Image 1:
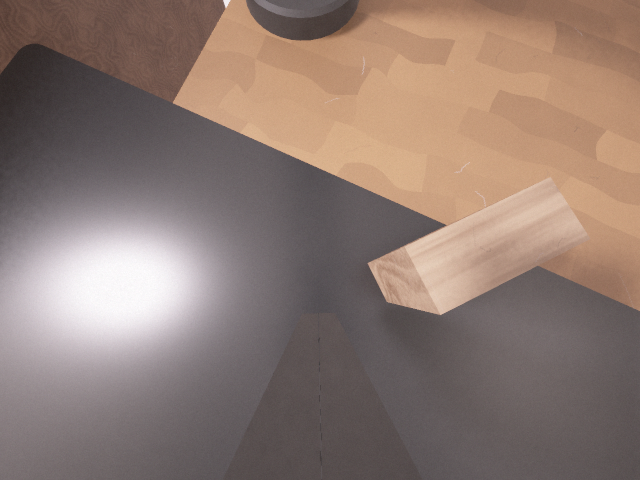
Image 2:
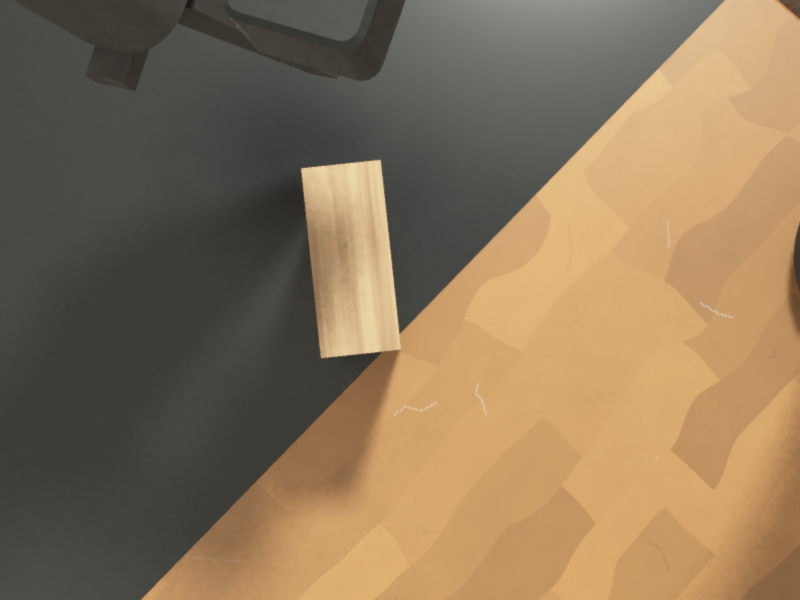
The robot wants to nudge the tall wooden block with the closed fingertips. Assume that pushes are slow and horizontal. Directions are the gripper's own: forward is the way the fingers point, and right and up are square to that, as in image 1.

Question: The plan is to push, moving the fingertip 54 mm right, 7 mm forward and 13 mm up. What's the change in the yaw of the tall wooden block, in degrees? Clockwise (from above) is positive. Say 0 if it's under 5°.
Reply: -11
